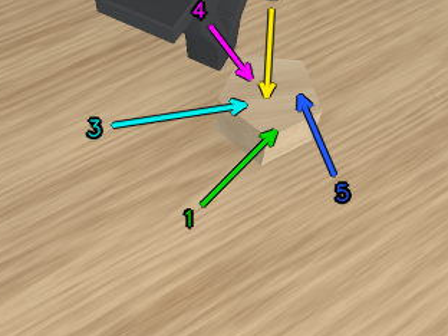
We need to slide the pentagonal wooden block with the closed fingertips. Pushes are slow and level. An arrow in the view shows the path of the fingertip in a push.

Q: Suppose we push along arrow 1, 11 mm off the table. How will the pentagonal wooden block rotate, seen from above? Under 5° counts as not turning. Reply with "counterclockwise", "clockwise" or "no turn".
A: counterclockwise
